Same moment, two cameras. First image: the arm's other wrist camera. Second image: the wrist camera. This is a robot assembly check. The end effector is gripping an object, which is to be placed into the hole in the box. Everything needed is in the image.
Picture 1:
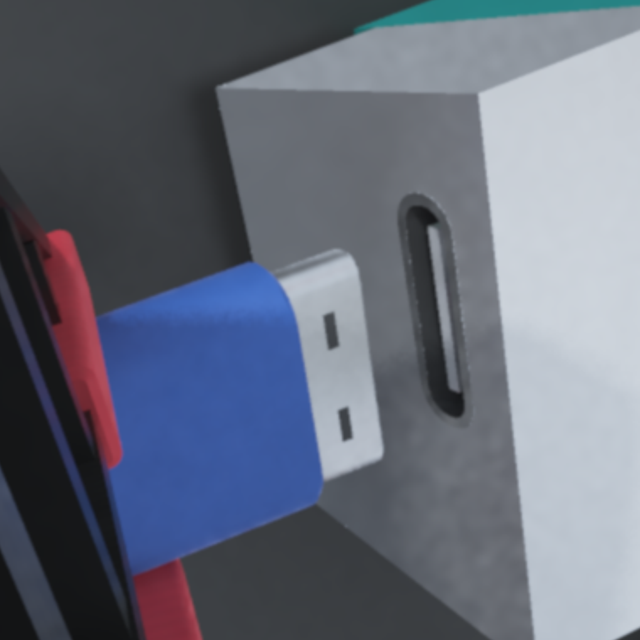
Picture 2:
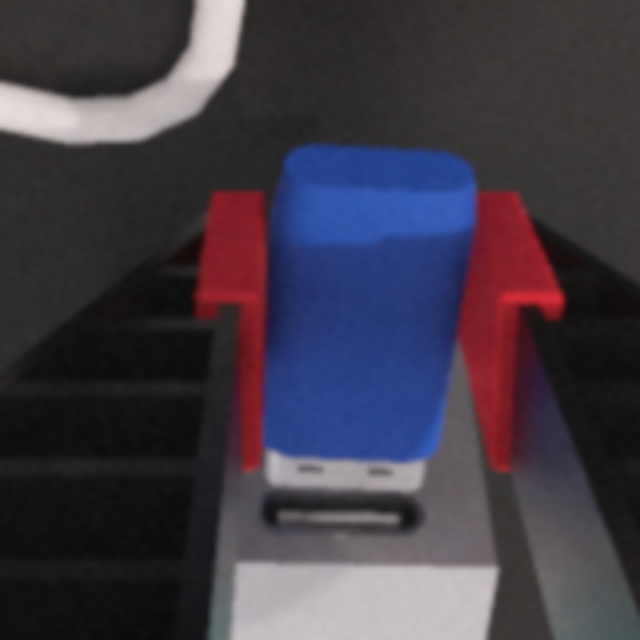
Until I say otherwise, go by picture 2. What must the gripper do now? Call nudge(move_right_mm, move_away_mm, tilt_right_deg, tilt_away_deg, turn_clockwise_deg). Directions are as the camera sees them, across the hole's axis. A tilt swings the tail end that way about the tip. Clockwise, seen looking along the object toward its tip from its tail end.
nudge(-0.2, 1.5, -2, -1, 0)
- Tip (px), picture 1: (359, 358)
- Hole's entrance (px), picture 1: (435, 315)
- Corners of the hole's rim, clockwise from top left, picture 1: (402, 202), (441, 209), (468, 424), (431, 406)
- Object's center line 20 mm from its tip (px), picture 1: (134, 443)
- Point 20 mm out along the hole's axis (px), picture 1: (225, 405)
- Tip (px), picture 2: (343, 476)
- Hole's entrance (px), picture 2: (339, 513)
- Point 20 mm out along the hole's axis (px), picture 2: (347, 398)
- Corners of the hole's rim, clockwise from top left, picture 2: (261, 496), (415, 499), (418, 530), (260, 527)
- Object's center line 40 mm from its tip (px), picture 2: (375, 207)
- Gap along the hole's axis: 8 mm
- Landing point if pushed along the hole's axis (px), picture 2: (339, 523)
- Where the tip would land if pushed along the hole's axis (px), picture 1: (448, 320)
